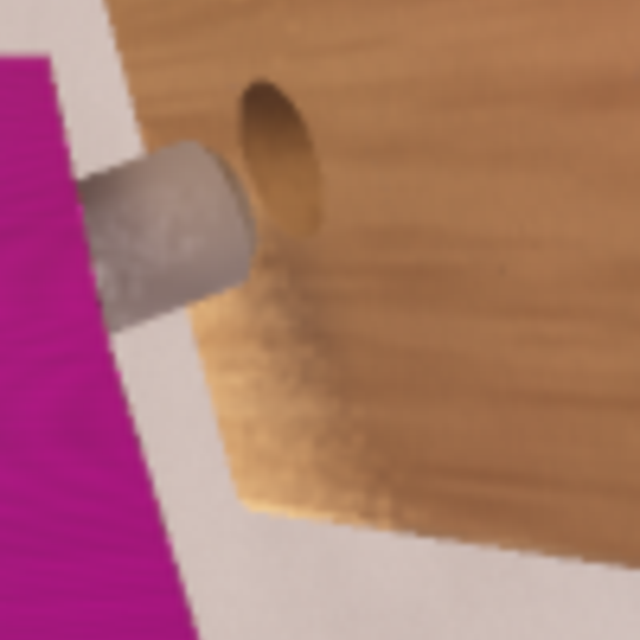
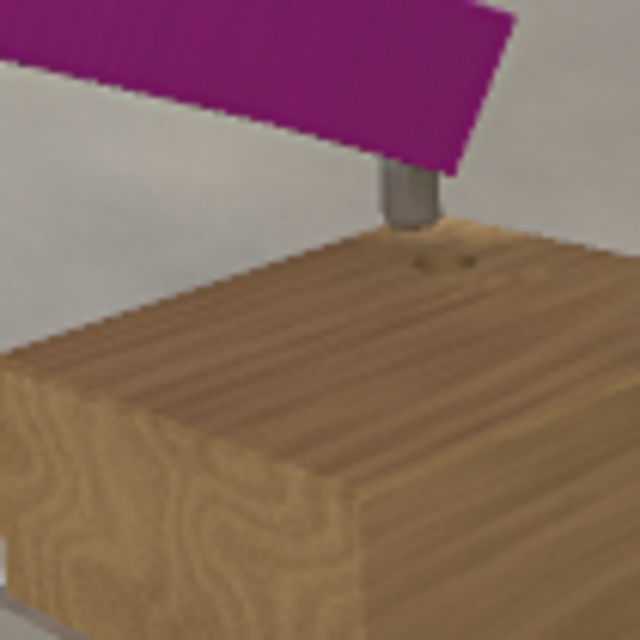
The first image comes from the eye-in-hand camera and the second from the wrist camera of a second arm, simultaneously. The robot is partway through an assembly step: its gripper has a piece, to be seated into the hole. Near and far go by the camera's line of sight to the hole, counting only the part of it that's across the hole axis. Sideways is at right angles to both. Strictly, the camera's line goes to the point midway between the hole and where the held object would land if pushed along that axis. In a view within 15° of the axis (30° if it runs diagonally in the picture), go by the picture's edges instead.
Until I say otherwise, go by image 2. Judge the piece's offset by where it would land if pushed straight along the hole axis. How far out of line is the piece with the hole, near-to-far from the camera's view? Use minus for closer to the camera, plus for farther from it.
-3.0 mm

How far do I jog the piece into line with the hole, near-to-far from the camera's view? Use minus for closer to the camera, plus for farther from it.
+3.0 mm

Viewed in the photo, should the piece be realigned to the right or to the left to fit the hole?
Right

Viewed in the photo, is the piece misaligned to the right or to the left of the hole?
Left

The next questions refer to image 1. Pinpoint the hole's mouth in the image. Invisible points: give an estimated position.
[280, 159]

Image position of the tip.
[231, 204]

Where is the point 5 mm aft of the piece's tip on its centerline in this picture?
[140, 239]

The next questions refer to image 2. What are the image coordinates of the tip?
[411, 226]

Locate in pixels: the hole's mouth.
[444, 262]

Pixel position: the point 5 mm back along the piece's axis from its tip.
[410, 187]

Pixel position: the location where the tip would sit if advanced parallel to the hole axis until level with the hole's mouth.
[412, 270]

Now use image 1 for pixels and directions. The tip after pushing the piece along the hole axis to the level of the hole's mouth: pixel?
[331, 174]
